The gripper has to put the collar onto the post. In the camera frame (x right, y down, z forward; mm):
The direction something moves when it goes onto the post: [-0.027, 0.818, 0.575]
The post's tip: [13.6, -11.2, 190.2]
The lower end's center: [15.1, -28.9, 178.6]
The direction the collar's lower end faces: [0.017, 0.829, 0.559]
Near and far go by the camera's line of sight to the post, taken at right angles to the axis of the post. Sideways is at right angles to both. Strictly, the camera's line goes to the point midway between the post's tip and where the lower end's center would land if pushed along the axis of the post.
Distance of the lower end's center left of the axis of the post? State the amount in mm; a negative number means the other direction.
-0.9
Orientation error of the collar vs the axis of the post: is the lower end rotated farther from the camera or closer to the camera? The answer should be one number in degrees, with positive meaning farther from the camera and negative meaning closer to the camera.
-1
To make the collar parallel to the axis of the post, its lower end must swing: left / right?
left
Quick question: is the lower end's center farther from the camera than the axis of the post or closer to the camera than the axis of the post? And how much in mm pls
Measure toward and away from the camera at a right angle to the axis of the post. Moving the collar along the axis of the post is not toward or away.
0.8 mm farther
